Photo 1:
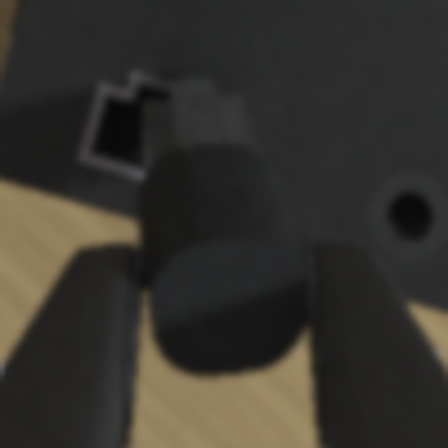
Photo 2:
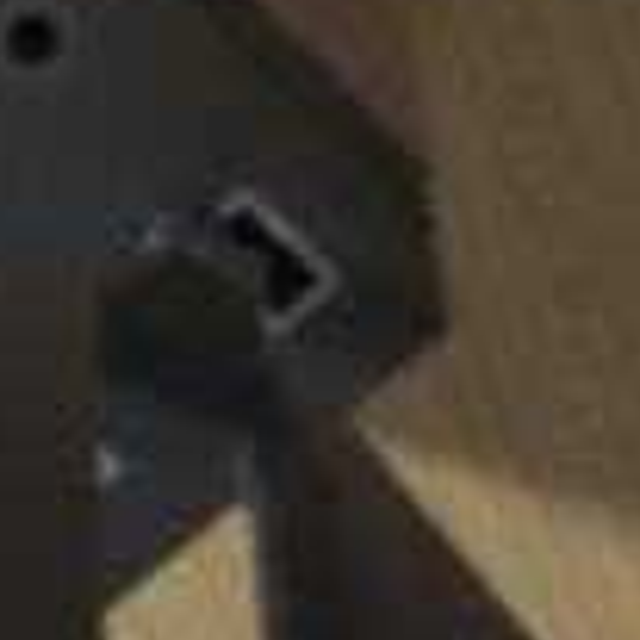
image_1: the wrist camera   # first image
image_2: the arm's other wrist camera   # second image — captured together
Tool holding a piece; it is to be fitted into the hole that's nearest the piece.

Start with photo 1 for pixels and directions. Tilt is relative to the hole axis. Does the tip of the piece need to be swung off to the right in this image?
Yes.
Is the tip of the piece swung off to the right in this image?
No.
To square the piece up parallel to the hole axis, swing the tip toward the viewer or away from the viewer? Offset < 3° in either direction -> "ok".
ok
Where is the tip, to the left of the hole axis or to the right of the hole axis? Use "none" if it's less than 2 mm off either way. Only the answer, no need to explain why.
right
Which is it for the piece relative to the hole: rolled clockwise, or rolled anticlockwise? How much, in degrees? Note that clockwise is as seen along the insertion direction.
17° anticlockwise
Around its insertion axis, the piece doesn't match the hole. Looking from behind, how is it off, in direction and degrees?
Counter-clockwise by 17°
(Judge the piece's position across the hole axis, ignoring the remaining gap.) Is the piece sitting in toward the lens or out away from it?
in
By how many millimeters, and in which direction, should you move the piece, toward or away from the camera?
2.0 mm away from the camera
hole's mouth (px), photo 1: (145, 137)
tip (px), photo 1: (191, 126)
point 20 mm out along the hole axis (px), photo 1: (140, 234)
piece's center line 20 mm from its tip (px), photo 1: (213, 226)
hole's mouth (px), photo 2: (261, 261)
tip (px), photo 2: (205, 258)
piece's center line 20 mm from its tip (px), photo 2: (177, 336)
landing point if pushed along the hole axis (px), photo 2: (206, 251)
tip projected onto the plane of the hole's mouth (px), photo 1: (191, 119)
